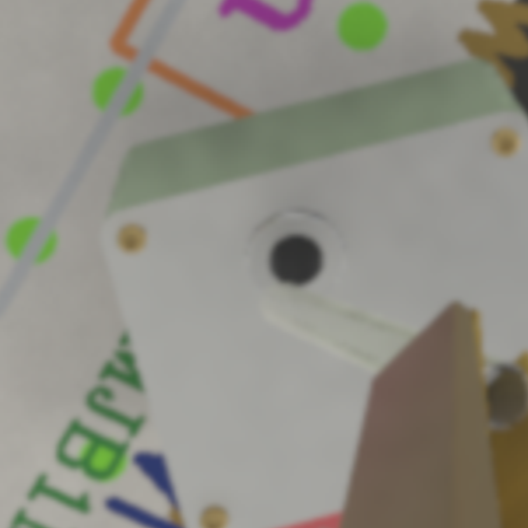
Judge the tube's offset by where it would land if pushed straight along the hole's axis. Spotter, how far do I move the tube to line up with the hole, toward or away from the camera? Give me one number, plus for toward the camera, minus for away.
+4 mm
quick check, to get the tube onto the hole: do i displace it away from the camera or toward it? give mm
toward the camera, 4 mm
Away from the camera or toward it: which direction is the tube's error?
Away from the camera.
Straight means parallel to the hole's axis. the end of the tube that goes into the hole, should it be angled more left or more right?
right
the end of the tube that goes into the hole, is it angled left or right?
left
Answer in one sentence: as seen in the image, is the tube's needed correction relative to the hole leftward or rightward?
Its needed correction is rightward.
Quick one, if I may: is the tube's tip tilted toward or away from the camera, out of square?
Away
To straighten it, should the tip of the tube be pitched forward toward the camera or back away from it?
The tip should be pitched forward toward the camera.
